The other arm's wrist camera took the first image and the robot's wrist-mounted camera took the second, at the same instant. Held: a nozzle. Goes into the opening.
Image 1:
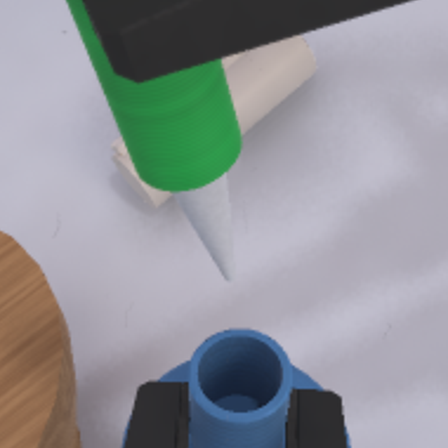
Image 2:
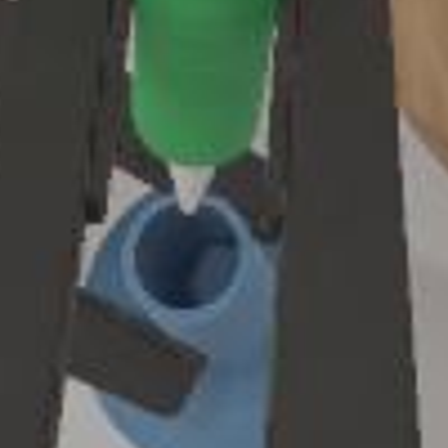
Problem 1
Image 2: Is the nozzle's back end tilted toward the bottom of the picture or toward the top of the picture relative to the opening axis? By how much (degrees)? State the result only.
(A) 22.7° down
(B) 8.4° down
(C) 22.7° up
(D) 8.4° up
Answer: D
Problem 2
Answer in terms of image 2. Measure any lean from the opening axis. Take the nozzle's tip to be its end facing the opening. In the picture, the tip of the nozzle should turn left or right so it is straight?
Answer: right
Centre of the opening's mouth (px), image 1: (240, 373)
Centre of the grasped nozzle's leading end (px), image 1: (230, 277)
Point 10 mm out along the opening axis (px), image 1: (241, 337)
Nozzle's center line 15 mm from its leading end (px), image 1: (200, 187)
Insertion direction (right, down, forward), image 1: [0.01, 0.43, 0.90]
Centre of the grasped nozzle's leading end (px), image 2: (188, 206)
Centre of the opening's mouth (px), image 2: (186, 255)
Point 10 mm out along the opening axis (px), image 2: (168, 230)
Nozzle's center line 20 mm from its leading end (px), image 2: (196, 110)
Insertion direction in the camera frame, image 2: [0.18, 0.45, 0.87]
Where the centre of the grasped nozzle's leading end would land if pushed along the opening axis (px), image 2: (221, 254)
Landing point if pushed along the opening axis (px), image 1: (229, 351)
